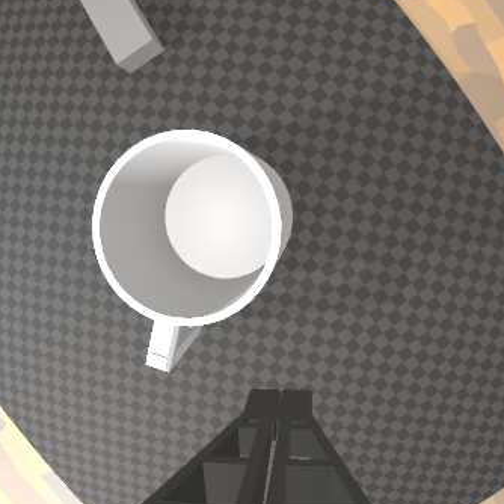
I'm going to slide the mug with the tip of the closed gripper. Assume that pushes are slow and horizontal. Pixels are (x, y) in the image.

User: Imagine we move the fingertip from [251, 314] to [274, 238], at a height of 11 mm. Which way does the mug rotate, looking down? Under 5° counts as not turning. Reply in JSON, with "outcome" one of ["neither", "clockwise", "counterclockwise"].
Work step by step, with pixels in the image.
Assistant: In the image, it goes mostly up.
The center of mass is at [207, 232]. Projected to the push's height, it's at [219, 227].
The push's line passes right of the center of mass.
Pushing up, right of the center of mass, turns it counterclockwise.
Answer: {"outcome": "counterclockwise"}
